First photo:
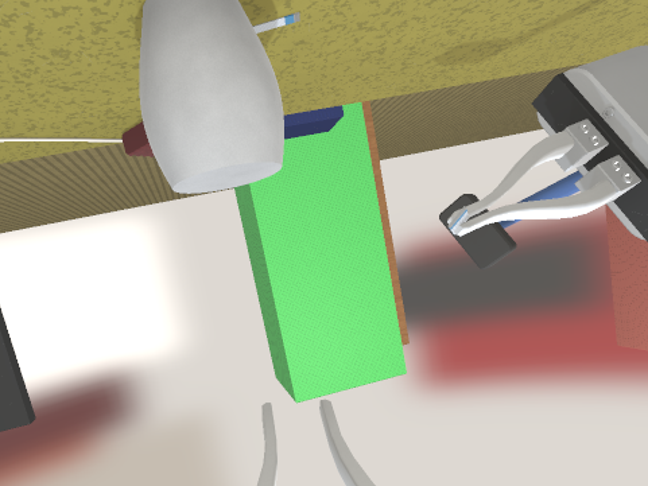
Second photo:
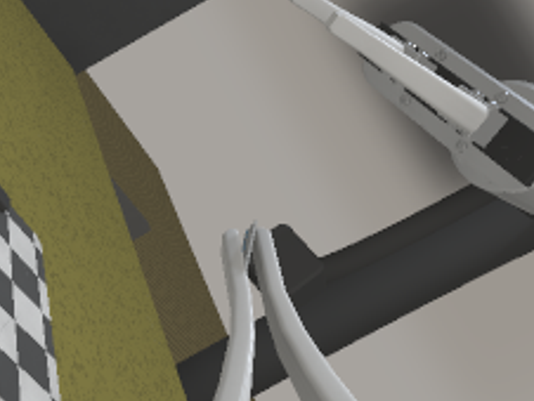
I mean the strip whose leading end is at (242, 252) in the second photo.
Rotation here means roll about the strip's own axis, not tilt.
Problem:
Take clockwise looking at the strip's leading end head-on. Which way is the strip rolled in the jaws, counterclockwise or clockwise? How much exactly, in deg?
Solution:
Counterclockwise, 17 degrees
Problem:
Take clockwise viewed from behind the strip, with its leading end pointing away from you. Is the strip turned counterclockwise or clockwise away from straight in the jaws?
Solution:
Clockwise
